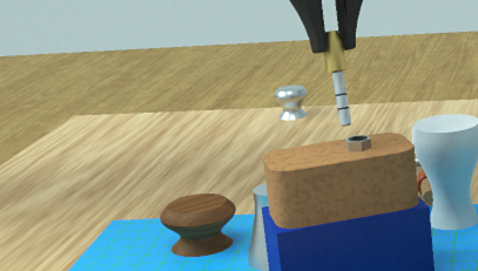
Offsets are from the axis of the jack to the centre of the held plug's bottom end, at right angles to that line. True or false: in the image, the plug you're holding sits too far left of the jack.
True
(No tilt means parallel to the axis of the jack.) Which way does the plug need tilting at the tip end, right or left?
Left
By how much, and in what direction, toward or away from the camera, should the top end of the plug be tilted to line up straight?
18.1° toward the camera
